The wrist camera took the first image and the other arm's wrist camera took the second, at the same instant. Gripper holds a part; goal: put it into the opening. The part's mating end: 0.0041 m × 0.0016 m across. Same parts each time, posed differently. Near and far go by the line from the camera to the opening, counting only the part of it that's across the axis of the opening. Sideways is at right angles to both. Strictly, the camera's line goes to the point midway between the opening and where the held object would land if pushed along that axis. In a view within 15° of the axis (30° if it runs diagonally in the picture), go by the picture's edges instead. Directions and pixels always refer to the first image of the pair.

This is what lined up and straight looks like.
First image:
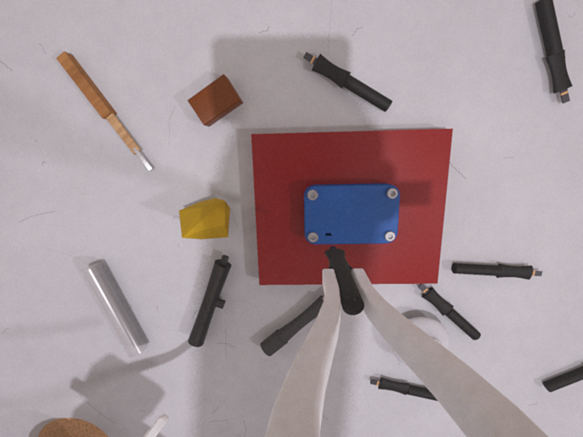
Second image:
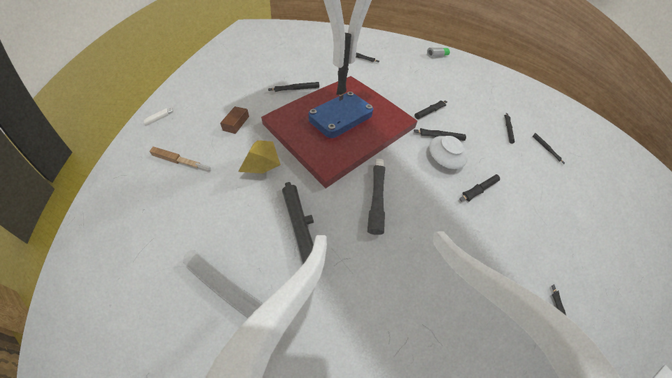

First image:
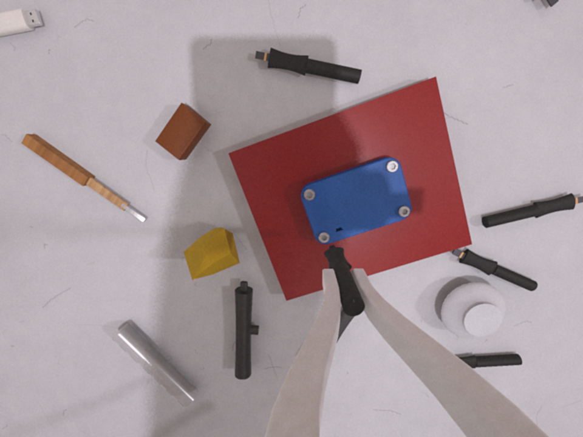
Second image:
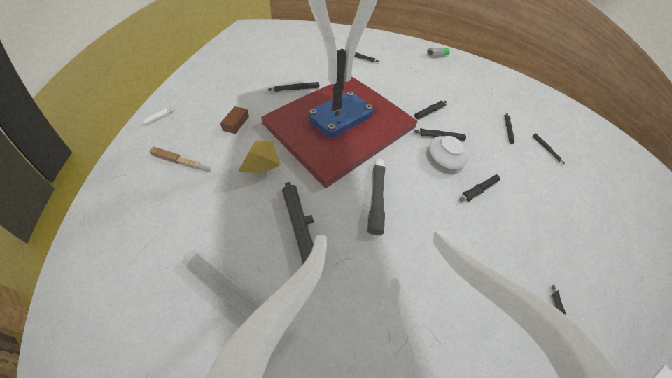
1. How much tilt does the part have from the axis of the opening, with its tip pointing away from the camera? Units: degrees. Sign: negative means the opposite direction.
-0.2

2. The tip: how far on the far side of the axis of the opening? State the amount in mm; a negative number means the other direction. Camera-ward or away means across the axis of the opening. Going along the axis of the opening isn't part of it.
2.9
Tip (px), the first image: [331, 246]
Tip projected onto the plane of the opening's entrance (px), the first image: [329, 238]
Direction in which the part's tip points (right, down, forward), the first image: [0.02, -0.24, 0.97]
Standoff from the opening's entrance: 15.3 mm

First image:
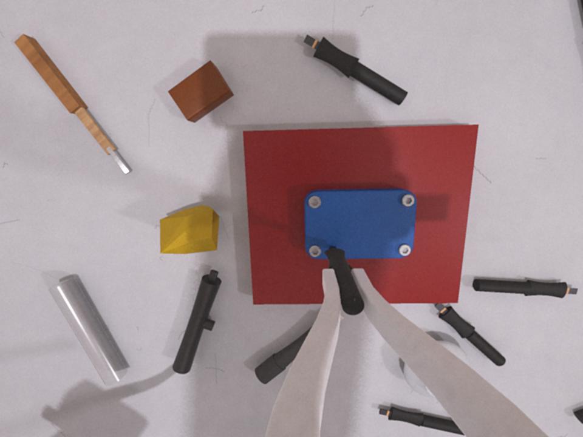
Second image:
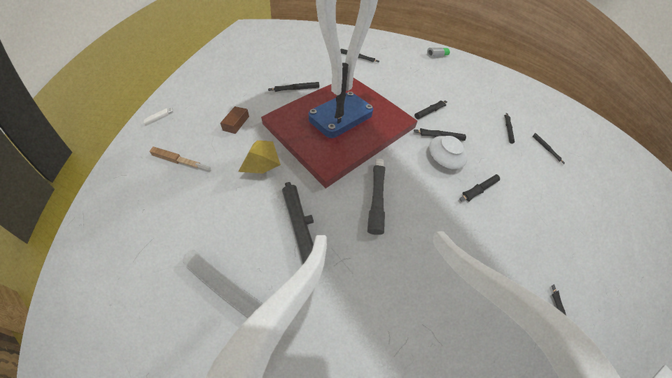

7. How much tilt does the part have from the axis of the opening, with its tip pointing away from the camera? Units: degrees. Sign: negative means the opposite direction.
-0.1

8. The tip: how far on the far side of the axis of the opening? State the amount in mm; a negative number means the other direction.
-0.1
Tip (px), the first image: [333, 247]
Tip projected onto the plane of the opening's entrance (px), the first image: [332, 247]
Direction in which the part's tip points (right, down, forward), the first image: [0.03, -0.22, 0.97]
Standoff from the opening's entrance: 0.2 mm

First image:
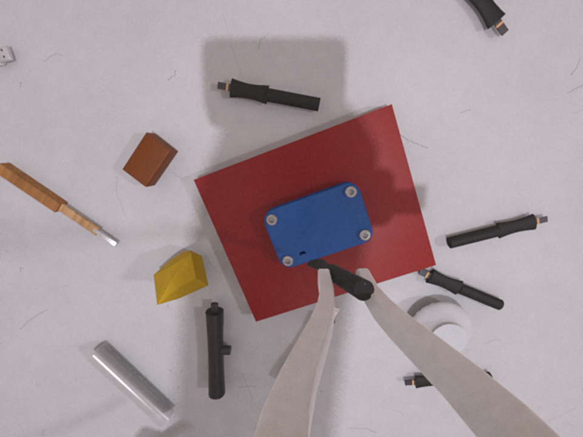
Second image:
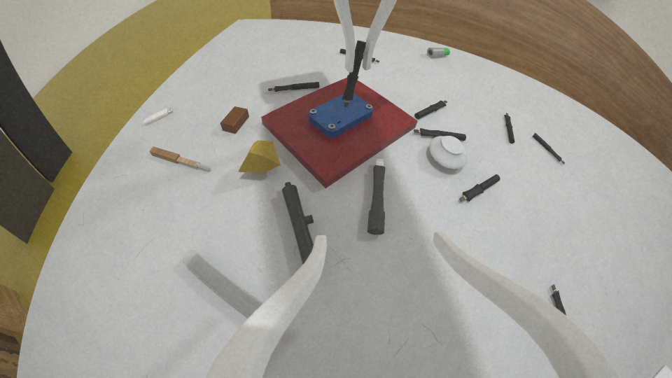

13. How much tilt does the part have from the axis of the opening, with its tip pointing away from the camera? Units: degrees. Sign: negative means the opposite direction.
10.9

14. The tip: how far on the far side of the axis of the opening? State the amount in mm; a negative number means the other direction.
-0.7
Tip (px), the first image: [312, 261]
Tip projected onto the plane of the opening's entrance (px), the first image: [311, 251]
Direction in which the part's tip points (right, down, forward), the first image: [-0.21, -0.02, 0.98]
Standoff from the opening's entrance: 16.3 mm

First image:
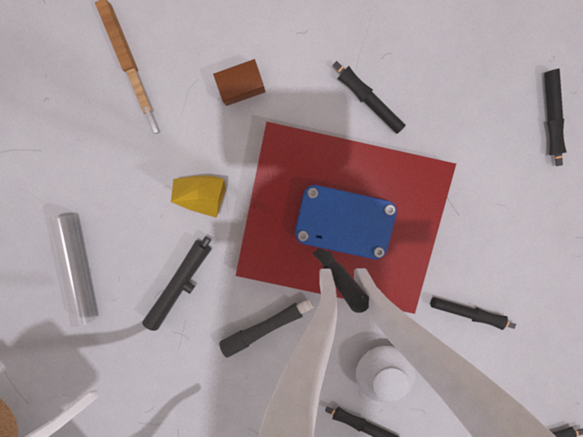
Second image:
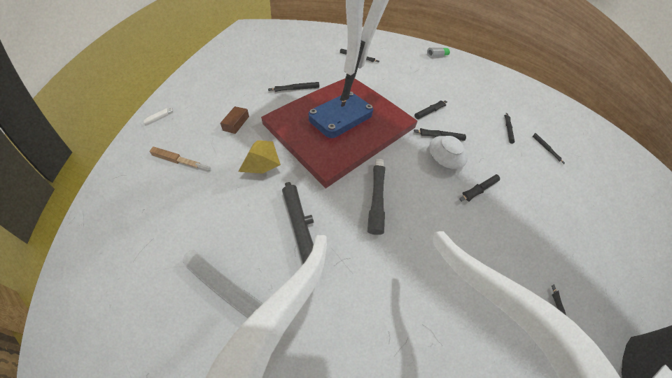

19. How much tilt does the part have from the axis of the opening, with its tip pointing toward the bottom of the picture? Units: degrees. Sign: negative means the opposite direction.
-4.7

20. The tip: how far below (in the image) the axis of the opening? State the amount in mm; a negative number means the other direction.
3.6
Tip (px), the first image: [319, 250]
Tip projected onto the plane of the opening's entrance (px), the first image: [316, 242]
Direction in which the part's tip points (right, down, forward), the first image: [-0.13, -0.19, 0.97]
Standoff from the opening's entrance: 22.8 mm

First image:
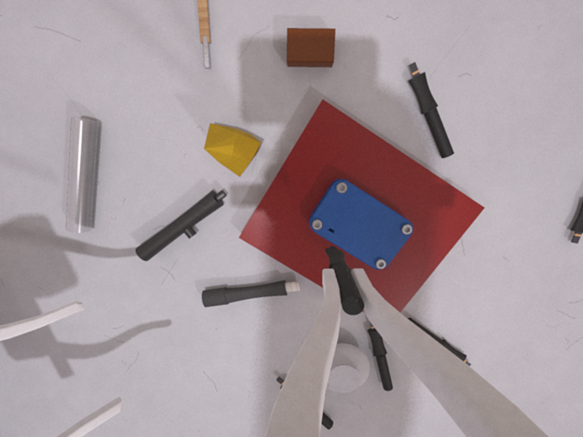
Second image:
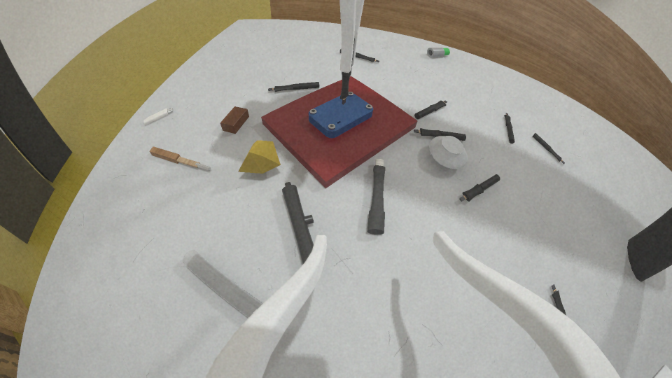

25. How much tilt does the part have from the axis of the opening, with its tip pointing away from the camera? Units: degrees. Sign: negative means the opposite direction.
0.0

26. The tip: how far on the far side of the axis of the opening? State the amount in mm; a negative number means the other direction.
2.4
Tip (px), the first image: [333, 247]
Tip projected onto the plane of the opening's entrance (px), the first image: [328, 235]
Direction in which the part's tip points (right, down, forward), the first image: [0.03, -0.22, 0.97]
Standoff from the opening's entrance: 24.9 mm
